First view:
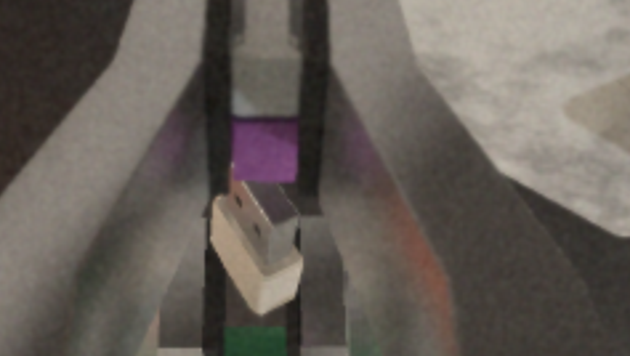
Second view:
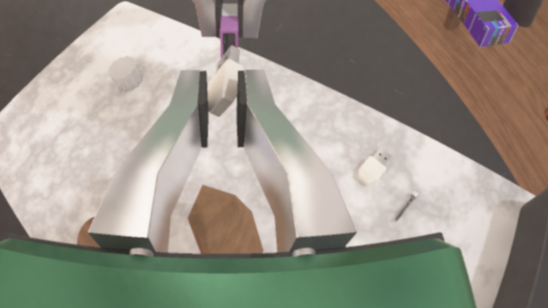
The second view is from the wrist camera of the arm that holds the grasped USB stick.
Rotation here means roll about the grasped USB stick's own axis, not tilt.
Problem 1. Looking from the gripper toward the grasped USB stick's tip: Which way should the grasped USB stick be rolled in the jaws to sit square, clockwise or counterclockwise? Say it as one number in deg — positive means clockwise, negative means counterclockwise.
-31
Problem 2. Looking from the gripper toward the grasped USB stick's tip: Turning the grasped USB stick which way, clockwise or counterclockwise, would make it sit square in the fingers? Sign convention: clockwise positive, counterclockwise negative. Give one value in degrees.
-31
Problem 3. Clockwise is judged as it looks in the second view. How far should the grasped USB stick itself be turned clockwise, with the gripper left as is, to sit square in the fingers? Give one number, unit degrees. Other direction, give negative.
-31
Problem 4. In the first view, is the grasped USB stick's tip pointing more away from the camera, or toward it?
Toward
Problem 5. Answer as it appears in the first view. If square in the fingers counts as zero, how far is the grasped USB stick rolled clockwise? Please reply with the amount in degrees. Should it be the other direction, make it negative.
-31
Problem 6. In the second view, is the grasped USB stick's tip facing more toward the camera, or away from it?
Away
